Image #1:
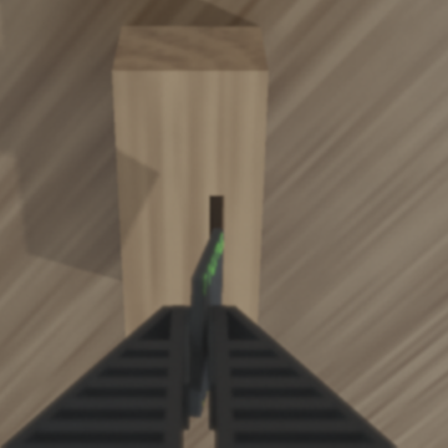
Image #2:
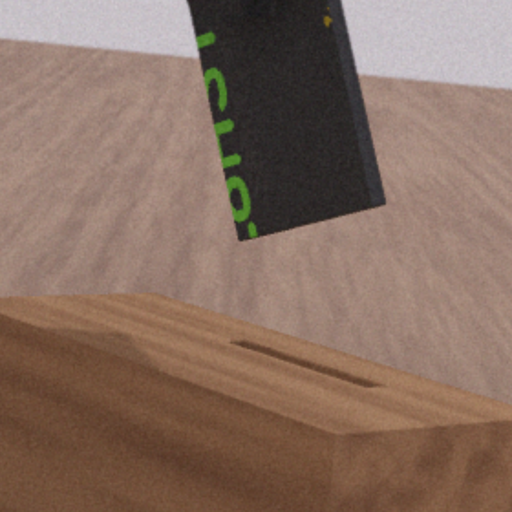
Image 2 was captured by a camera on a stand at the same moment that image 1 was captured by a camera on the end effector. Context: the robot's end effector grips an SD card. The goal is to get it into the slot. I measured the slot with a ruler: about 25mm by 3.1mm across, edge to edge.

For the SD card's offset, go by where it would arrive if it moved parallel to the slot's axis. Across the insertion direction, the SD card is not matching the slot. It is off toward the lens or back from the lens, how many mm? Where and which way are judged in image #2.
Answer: Back from the lens, 0.7 mm.
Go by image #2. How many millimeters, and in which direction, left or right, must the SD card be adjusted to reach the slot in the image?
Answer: 0.6 mm, right
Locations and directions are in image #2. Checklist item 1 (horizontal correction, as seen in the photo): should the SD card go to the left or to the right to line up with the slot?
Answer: Right
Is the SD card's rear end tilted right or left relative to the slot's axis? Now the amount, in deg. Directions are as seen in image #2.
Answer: left, 18°
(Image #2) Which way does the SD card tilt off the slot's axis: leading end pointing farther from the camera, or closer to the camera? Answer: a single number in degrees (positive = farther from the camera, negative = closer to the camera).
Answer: -9
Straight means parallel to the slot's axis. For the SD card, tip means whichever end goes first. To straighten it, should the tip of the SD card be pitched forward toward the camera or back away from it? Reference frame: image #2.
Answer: The tip should be pitched back away from the camera.
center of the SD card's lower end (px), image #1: (217, 286)
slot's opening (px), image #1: (215, 245)
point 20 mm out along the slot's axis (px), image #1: (217, 303)
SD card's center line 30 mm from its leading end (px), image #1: (197, 344)
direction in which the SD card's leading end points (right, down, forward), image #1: [0.13, -0.17, 0.98]
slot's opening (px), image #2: (301, 362)
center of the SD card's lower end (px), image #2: (310, 224)
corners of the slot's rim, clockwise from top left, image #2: (222, 340), (242, 339), (386, 385), (365, 387)
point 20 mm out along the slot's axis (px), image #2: (319, 187)
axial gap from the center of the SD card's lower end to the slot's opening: 0.0157 m
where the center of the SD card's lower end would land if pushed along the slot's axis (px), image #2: (296, 360)
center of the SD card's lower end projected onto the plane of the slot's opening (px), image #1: (216, 241)
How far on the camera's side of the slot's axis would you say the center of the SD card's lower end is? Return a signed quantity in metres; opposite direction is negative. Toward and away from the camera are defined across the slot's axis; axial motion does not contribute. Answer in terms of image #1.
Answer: 0.0009
